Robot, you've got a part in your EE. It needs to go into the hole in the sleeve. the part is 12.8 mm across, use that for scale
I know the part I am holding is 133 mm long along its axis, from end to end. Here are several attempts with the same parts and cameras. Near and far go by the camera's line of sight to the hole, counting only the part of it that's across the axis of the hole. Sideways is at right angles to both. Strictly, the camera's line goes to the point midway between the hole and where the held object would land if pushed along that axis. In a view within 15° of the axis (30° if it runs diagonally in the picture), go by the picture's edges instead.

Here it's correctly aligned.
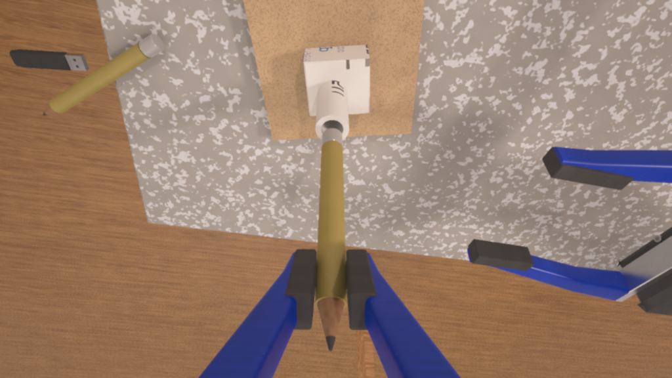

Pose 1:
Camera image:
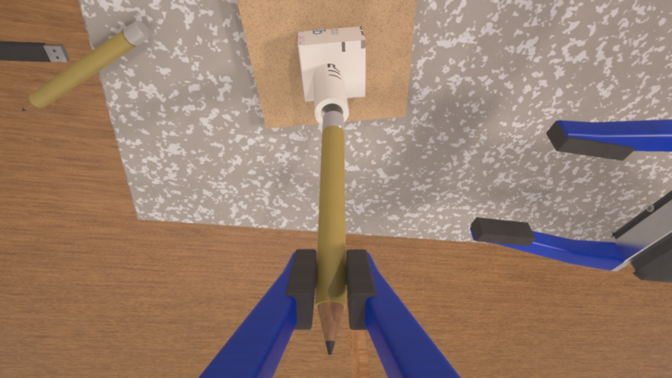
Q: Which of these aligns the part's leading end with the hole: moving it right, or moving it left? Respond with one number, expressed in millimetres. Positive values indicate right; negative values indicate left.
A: -0.6

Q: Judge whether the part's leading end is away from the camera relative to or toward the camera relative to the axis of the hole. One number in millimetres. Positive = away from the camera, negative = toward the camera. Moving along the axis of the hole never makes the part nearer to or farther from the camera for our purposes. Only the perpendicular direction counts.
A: -4.0

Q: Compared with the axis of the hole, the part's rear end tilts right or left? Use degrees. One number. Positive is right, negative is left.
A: -4.6

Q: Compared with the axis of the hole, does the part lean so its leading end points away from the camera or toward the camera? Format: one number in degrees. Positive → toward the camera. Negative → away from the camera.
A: +6.1
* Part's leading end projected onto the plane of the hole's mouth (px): (332, 107)

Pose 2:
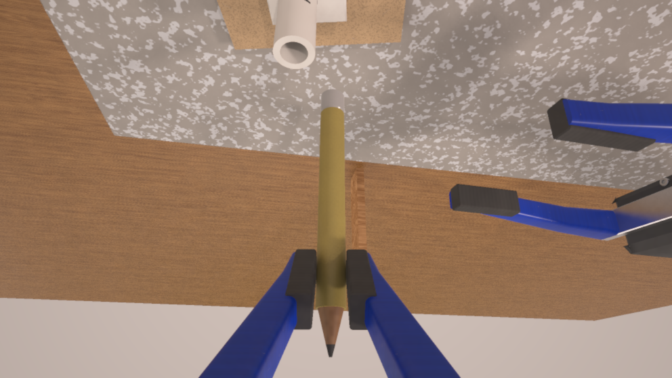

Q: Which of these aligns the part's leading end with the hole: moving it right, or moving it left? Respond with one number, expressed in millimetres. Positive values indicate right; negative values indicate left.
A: -21.3

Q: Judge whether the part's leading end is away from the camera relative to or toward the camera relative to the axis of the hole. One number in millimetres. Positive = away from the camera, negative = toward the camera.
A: +23.0

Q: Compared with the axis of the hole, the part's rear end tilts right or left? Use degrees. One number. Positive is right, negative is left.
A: 0.0

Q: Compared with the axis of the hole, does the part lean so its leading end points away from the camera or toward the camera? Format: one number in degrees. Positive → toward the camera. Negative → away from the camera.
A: 0.0
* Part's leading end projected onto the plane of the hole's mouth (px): (332, 87)

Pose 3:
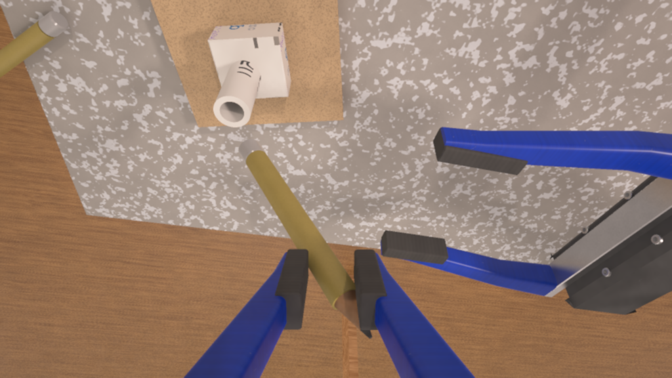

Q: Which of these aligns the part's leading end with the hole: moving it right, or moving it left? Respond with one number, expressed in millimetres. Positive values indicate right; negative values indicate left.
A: -14.9

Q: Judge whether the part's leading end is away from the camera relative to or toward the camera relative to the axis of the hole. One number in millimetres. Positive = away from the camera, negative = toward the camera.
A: +11.9

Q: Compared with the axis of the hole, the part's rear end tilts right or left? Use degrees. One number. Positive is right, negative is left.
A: +26.4

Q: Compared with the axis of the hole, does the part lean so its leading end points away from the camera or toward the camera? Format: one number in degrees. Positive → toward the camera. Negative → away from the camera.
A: -12.9
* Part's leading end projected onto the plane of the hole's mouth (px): (251, 135)

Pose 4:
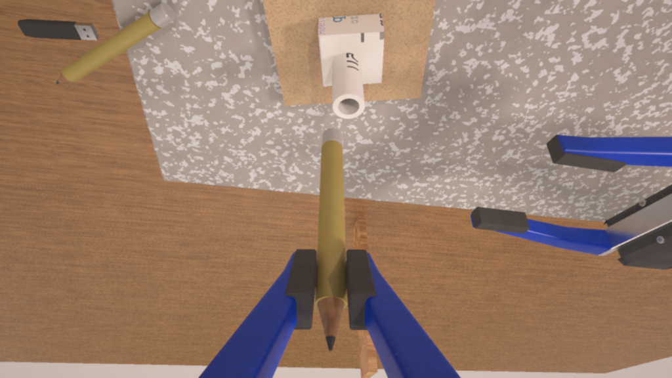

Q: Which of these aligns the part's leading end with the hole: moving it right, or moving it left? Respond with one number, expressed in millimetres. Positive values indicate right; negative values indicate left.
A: +11.3

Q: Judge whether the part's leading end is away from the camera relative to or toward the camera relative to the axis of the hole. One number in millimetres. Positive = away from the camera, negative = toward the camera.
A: -0.8

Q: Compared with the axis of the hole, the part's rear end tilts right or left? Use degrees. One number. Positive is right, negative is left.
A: -0.6

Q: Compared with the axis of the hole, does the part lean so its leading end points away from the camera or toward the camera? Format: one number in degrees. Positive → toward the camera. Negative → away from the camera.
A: -10.3
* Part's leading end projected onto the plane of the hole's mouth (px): (331, 106)

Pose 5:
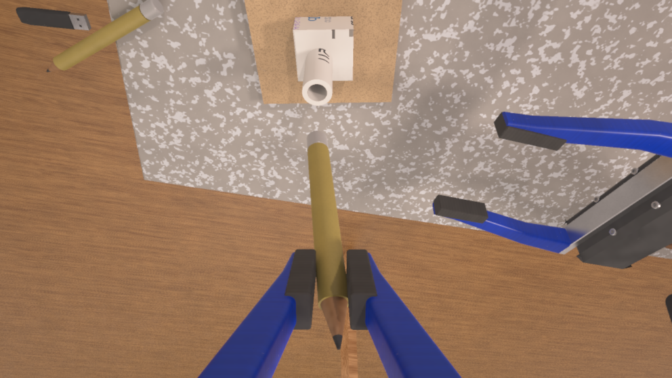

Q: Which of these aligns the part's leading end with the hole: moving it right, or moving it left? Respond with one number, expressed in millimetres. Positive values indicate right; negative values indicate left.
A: -1.4

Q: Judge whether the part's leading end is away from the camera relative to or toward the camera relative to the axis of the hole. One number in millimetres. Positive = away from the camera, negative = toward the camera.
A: +1.0

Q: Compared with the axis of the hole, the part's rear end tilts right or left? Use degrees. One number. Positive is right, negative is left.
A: +5.2

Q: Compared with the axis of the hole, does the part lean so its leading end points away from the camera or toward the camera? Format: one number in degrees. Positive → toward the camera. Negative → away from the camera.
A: -5.2
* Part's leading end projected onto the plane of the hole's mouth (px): (319, 94)

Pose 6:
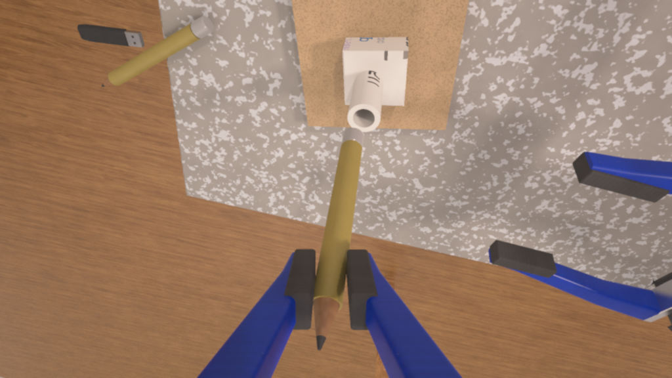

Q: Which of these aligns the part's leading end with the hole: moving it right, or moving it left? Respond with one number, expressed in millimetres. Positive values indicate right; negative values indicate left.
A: +4.8

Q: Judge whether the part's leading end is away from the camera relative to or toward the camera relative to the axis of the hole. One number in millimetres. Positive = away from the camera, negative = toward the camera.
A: +1.5

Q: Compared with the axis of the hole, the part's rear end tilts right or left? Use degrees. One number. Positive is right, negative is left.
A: +0.2

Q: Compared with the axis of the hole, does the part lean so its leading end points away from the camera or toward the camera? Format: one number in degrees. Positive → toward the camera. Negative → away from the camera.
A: -0.5
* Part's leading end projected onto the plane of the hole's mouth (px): (356, 119)

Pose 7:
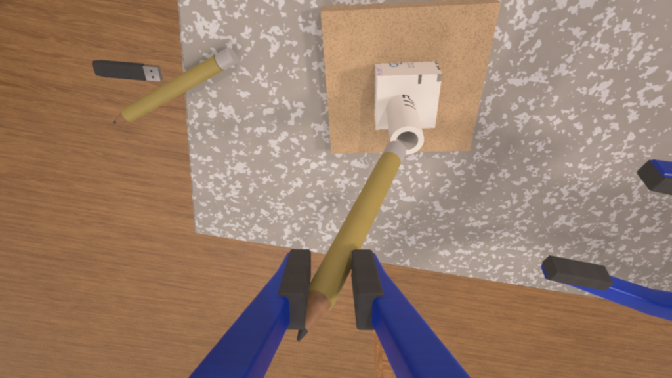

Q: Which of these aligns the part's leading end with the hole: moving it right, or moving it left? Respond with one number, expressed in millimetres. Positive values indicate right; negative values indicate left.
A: +7.4

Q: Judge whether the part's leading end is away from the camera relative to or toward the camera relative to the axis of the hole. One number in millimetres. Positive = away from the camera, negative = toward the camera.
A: -3.8

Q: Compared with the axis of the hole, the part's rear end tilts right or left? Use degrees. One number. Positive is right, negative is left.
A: -19.6
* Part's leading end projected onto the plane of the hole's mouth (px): (394, 138)
